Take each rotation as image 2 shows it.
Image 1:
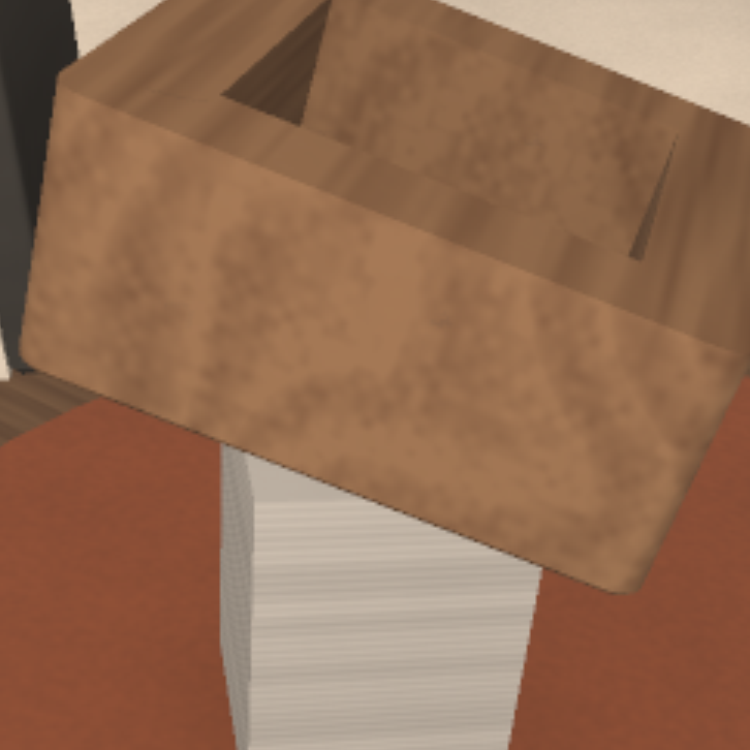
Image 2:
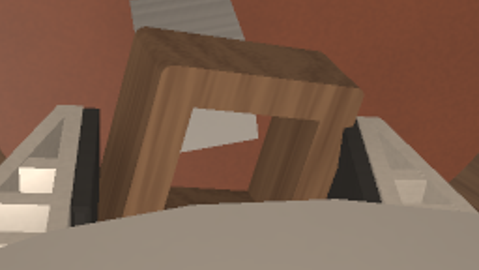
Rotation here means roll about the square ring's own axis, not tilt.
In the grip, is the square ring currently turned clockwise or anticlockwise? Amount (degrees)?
clockwise, 12 degrees
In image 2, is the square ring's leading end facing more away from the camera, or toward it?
away
